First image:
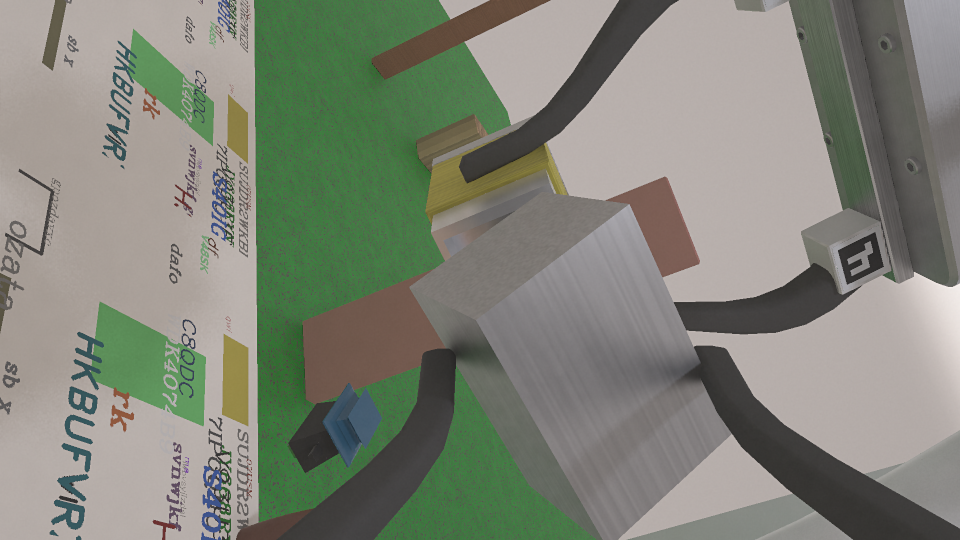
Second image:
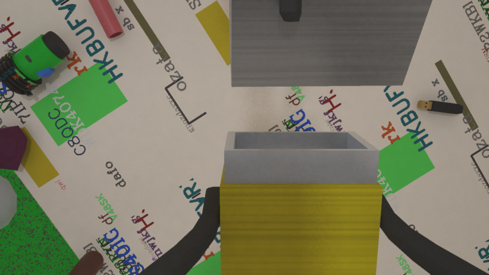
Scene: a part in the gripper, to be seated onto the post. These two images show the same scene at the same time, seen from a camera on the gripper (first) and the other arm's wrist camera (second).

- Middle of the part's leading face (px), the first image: [534, 343]
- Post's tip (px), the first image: [530, 295]
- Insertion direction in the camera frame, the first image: [-0.01, -0.42, 0.91]
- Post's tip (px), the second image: [295, 139]
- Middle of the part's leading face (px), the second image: [308, 58]
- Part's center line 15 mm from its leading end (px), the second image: [314, 17]
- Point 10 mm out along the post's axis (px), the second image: [296, 112]
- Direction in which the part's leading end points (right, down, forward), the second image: [-0.02, 0.74, 0.67]
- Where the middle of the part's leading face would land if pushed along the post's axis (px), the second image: [305, 140]
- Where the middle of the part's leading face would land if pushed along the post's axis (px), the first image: [526, 283]
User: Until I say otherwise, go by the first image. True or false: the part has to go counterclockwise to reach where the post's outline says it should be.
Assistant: False.
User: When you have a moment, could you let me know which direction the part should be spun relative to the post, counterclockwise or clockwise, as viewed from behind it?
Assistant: Clockwise
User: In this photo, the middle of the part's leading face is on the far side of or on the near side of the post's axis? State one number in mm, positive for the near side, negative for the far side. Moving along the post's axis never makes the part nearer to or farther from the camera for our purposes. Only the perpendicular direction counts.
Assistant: 3.5
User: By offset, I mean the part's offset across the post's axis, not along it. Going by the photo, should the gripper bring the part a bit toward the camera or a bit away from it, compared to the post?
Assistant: A bit away from the camera, 3.5 mm.
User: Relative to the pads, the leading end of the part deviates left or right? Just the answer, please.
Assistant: Left
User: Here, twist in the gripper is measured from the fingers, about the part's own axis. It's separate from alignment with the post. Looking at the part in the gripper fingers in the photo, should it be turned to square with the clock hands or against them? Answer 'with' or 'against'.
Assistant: with
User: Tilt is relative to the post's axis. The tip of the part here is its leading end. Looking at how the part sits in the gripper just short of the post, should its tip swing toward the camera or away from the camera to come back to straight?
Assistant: Its tip should swing 10° toward the camera.
